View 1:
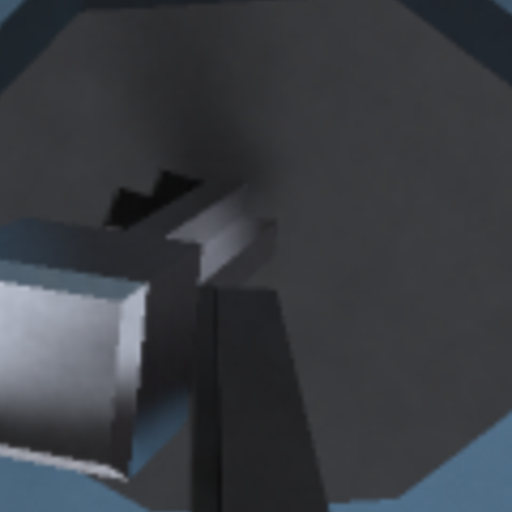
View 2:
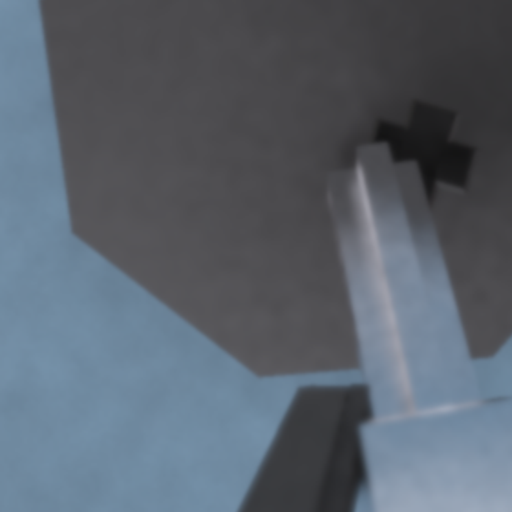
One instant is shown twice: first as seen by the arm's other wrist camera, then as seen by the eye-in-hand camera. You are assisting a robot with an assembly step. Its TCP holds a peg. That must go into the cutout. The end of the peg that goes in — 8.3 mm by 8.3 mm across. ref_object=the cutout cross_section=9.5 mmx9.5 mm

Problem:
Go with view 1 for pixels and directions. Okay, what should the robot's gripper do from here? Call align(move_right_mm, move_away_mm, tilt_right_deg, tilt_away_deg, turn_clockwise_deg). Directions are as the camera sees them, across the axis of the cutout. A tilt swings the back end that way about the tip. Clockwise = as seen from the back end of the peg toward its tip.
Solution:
align(-4.5, 1.2, 15, 26, 17)
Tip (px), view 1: x=225, y=230
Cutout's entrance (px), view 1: x=169, y=224
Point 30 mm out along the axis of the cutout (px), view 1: x=153, y=493
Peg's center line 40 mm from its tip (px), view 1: x=50, y=357
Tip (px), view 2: x=371, y=174
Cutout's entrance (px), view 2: x=421, y=156
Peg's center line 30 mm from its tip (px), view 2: x=436, y=456
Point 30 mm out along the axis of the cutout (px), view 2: x=391, y=287
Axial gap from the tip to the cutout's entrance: 2.1 mm
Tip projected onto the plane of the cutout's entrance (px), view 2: x=373, y=167
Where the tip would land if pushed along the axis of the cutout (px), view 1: x=226, y=215

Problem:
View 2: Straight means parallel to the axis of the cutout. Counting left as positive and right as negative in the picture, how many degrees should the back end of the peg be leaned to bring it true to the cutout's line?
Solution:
21°

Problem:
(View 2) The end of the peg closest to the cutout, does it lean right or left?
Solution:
It leans left.
